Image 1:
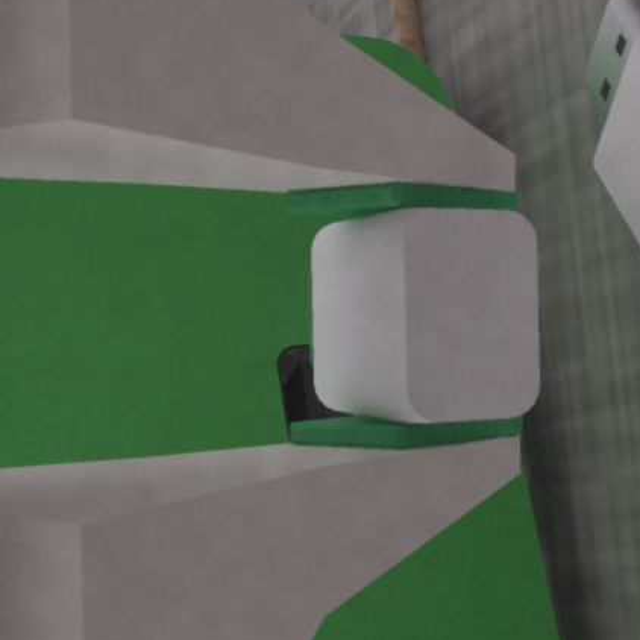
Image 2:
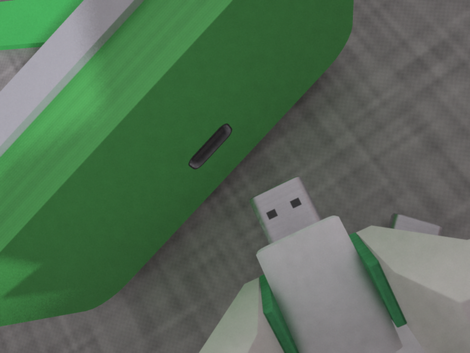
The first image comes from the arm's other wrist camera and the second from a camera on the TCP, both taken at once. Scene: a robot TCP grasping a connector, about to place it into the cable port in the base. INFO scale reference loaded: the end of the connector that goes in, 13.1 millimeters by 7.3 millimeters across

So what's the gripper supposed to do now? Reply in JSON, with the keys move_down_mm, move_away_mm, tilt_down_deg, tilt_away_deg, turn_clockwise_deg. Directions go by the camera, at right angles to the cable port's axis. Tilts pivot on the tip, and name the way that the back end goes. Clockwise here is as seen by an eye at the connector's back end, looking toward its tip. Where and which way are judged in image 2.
{"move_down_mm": 3.0, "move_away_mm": 1.8, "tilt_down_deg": -21, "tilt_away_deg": 1, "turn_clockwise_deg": -2}
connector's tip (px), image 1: (341,317)
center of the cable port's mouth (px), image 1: (317,398)
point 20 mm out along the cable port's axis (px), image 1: (362,340)
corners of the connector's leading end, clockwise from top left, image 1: (307,258), (372,258), (374,374), (309,376)
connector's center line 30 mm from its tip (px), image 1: (435,315)
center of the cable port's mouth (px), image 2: (210,146)
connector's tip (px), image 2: (275,189)
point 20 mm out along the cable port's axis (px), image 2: (267,200)
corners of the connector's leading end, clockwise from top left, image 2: (247,199), (300,173), (302,180), (252,204)
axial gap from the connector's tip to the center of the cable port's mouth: 20 mm
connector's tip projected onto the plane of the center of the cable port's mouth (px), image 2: (216,135)
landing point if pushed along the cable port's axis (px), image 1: (298,376)
